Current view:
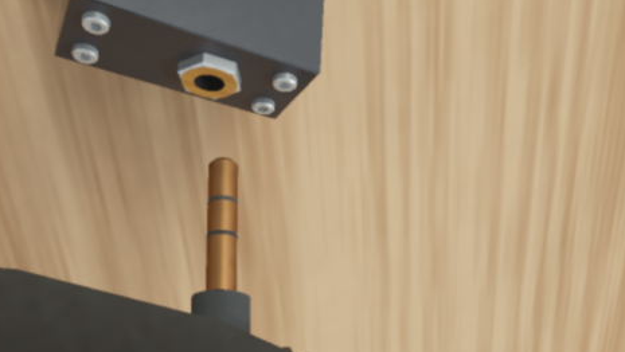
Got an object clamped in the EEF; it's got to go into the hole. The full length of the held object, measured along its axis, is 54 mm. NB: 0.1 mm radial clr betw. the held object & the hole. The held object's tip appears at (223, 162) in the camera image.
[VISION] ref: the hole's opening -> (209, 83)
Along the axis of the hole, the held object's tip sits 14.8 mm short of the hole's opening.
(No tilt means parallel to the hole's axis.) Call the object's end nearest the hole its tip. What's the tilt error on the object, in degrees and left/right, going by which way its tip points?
3.4° left
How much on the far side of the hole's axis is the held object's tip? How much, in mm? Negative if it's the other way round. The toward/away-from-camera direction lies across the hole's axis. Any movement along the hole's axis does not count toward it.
5.4
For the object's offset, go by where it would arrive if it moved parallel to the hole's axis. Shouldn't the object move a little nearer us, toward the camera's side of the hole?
Yes
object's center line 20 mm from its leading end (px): (221, 251)
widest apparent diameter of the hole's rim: 32 px
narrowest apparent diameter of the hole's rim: 17 px
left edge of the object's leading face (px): (212, 161)
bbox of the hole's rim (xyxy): [193, 74, 225, 91]
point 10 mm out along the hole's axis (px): (205, 126)
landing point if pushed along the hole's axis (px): (228, 98)
